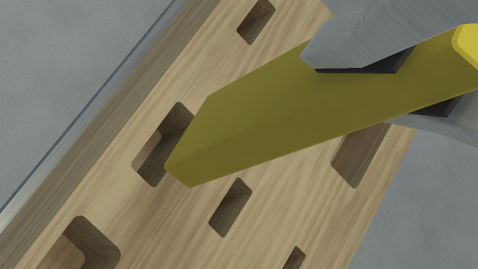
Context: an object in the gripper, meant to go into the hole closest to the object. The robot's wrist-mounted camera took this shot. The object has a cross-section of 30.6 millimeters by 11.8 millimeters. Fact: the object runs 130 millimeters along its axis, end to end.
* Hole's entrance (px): [166, 143]
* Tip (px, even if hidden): [199, 140]
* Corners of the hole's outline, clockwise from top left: [178, 99], [201, 123], [154, 189], [129, 165]
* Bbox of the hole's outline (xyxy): [129, 99, 201, 189]
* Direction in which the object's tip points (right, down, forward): [-0.41, 0.27, 0.87]
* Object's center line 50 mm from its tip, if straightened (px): [300, 110]
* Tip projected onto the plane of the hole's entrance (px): [168, 150]
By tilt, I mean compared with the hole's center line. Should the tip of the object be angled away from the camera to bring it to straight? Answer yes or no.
no
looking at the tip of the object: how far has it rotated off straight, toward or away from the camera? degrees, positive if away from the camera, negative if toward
+7°
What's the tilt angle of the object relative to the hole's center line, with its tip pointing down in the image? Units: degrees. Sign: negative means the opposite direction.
+4
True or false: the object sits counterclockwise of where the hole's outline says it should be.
True.
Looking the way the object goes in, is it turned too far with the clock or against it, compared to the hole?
Against it
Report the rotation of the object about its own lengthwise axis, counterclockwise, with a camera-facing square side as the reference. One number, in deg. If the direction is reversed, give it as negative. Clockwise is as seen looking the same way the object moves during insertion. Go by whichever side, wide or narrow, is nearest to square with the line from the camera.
+30
